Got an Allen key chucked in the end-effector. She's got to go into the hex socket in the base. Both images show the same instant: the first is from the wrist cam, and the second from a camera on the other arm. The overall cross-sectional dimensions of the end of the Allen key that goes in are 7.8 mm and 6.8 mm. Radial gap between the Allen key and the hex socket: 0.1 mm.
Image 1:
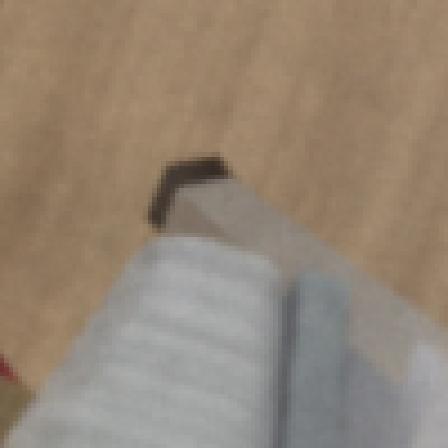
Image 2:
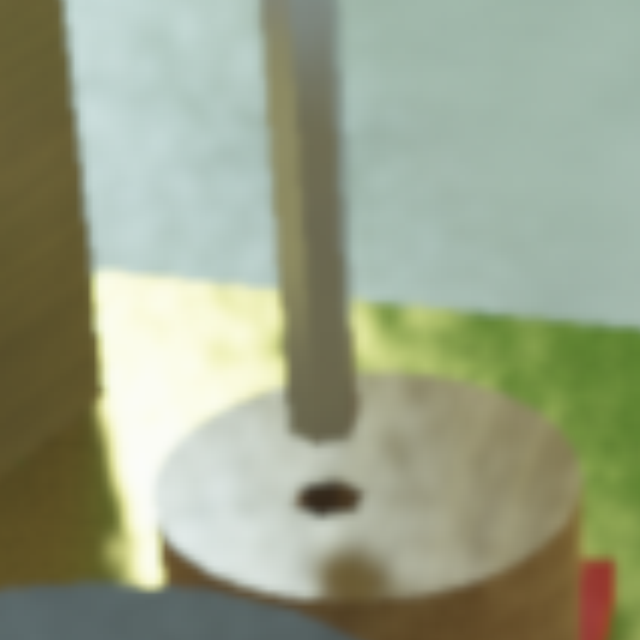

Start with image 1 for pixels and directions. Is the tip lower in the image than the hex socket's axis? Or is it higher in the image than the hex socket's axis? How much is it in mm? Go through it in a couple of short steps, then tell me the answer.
Tip at (211,229), hex socket at (199,206)
Gap along the axis ≈ 8.9 mm
Pushed straight in, it lands at (196,215)
Its miss has a component of 8.8 px toward the bottom of the picture
Scale that way ≈ 13.73 px/mm
Offset = 8.8 / 13.73 = 0.6 mm
So: Lower, 0.6 mm
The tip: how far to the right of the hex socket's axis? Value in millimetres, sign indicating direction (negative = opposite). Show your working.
Tip at (211,229), hex socket at (199,206)
Gap along the axis ≈ 8.9 mm
Pushed straight in, it lands at (196,215)
Its miss has a component of 2.8 px to the left
Scale that way ≈ 13.35 px/mm
Offset = 2.8 / 13.35 = 0.2 mm
So: -0.2
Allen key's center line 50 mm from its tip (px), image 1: (343,355)
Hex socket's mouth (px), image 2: (328,498)
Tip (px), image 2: (323,429)
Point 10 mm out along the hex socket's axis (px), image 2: (323,416)
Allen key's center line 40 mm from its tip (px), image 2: (302,63)
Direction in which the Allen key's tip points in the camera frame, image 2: [0.04, 0.80, 0.59]
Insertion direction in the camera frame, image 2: [0.04, 0.80, 0.59]
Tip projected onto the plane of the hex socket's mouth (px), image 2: (327,502)
